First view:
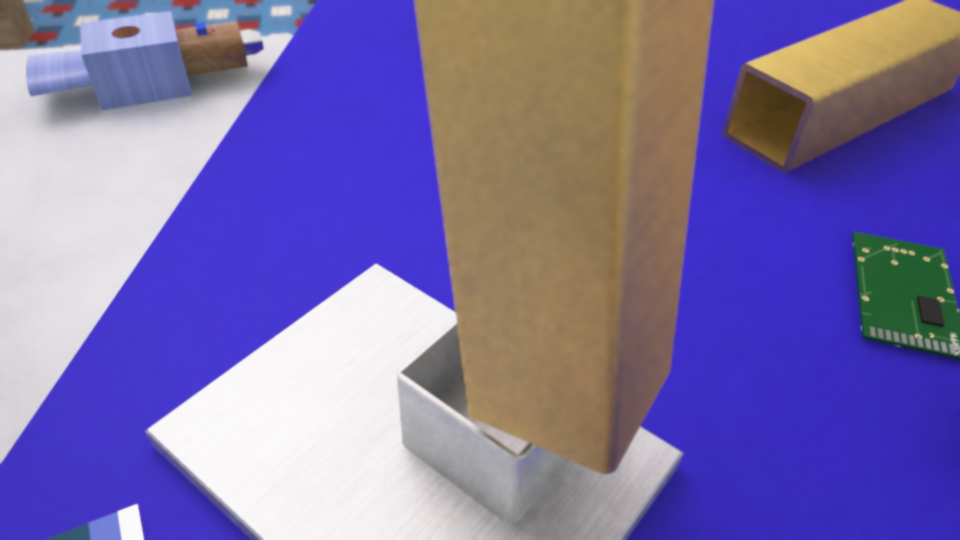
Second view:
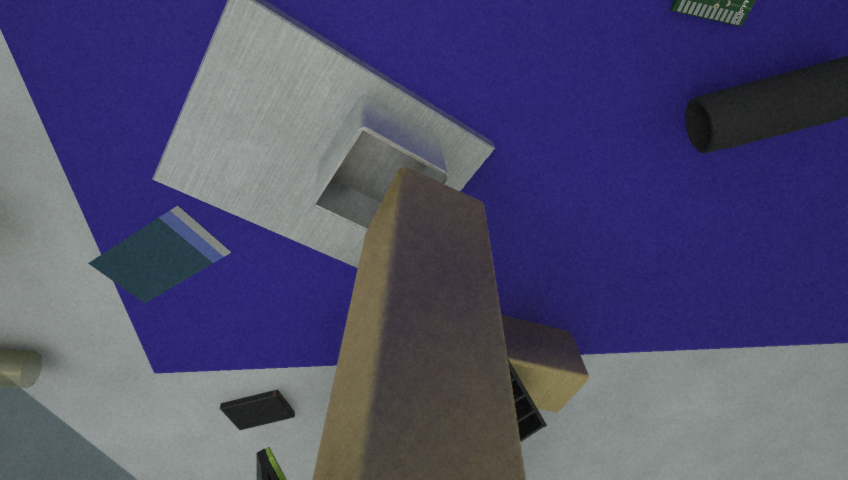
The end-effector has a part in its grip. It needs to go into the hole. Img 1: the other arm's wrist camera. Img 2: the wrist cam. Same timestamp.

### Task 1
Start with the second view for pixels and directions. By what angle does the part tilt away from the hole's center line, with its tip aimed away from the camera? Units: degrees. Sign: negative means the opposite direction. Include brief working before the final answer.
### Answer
If it were straight, the part would be seen about 36° from end-on
It's seen about 32° from end-on
Its rear end leans 36 - 32 = 4° closer to the camera, so its tip points farther from the camera
Final answer: 4
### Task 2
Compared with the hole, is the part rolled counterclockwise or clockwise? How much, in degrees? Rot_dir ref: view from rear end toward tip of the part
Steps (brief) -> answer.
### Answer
Across its tip, its midline runs from (381, 203) to (464, 239)
Matched to the hole, that would run from (384, 198) to (460, 243)
So it's rolled about 8° counterclockwise
Final answer: 8° counterclockwise
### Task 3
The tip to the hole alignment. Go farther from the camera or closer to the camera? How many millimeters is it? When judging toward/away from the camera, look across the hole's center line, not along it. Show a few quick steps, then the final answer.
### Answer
The second view: tip at (423, 221), hole at (380, 190)
The first view: tip at (571, 389), hole at (503, 365)
Let g be the gap along the axis, d the offset away from the second view's camera, and s the offset to the right in the second view
s ≈ 12.9 mm
In the second view it looks 10.4 mm out along the axis: 0.53 g + 0.84 d - 0.06 s = 10.4
In the first view it looks -3.6 mm out along the axis: 0.64 g - 0.77 d + 0.04 s = -3.6
Solving: g = 5.4 mm, d = 9.9 mm
Final answer: 9.9 mm closer
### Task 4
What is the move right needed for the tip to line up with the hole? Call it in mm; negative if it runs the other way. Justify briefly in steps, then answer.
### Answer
Tip at (423, 221), hole at (380, 190)
Gap along the axis ≈ 5.5 mm
Pushed straight in, it lands at (422, 211)
Its miss has a component of 39.5 px right
Scale that way ≈ 3.07 px/mm
Offset = 39.5 / 3.07 = 12.9 mm
Final answer: -12.9
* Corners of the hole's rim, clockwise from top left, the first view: (399, 372), (491, 292), (604, 359), (518, 454)
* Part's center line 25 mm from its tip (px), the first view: (570, 290)
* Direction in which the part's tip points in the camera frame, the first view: [0.08, 0.78, 0.62]
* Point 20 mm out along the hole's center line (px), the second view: (381, 227)
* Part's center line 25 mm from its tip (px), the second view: (421, 267)
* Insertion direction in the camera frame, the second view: [-0.09, -0.61, 0.79]
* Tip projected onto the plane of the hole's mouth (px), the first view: (568, 406)
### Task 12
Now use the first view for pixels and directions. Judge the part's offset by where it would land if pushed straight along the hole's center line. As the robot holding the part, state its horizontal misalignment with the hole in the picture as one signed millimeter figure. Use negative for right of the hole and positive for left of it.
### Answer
-13.9 mm
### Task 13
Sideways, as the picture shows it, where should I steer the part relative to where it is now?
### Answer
Further left
